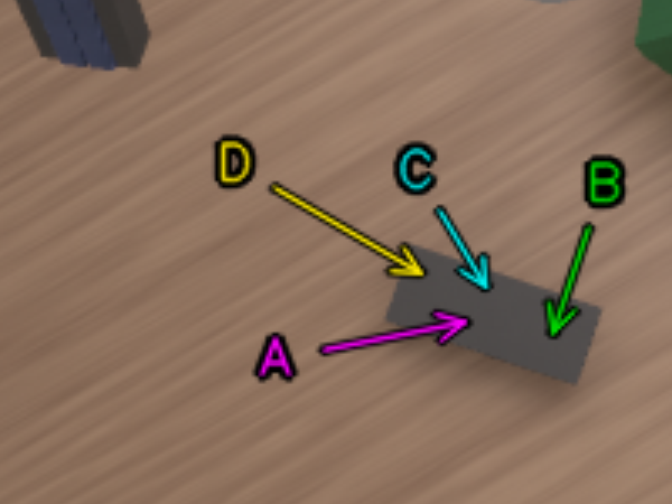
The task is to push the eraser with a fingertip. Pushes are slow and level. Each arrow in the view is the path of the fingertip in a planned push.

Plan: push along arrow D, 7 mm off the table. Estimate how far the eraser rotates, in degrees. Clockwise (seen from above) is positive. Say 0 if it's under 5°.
0
